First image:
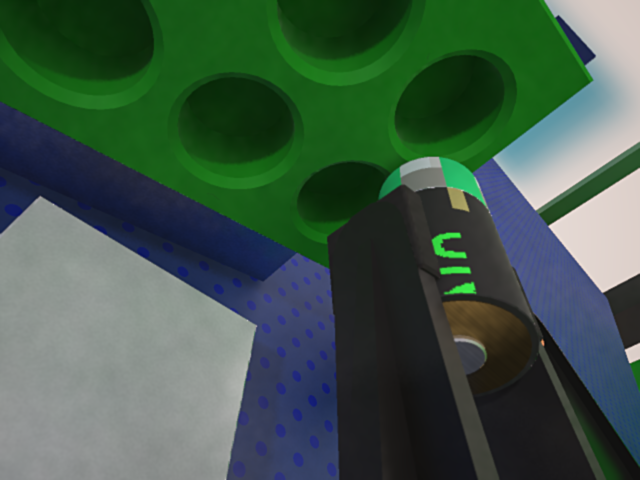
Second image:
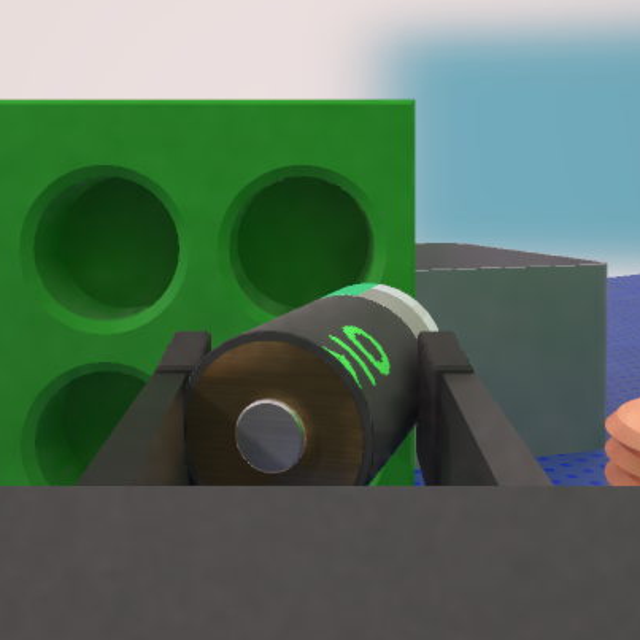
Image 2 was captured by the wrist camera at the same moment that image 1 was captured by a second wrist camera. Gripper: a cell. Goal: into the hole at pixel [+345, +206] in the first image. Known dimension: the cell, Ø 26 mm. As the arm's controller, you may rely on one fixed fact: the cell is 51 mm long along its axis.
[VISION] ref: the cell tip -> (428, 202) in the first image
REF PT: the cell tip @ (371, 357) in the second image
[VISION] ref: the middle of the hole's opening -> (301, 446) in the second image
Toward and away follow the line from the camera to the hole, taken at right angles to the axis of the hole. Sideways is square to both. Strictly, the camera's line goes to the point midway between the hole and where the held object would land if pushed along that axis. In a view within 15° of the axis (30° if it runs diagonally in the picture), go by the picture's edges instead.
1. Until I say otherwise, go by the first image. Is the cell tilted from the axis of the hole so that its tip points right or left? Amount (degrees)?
9° right
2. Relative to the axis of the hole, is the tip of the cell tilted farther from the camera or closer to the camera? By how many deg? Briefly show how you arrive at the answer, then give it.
If it were straight, the cell would be seen about 46° from end-on
It's seen about 31° from end-on
Its rear end leans 46 - 31 = 15° closer to the camera, so its tip points farther from the camera
=> 15° farther
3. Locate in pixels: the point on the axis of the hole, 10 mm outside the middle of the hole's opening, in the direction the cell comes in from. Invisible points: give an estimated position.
(352, 232)
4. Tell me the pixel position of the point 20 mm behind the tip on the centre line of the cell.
(436, 247)
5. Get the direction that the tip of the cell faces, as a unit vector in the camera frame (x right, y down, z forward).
[0.11, -0.57, 0.81]
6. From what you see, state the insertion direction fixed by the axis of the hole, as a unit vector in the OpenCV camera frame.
[-0.13, -0.72, 0.68]
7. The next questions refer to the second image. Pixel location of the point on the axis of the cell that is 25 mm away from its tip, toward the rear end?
(330, 389)
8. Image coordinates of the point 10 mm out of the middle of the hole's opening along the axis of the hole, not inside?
(301, 462)
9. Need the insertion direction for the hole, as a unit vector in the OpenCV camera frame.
[0.00, -0.03, 1.00]
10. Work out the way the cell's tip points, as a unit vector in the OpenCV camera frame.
[0.30, -0.04, 0.95]
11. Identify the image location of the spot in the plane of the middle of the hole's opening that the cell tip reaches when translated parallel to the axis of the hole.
(369, 351)
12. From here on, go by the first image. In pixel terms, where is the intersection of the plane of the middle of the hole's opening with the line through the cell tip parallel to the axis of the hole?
(421, 187)
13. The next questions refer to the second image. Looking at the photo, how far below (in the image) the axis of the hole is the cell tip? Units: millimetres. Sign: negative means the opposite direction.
-17.1
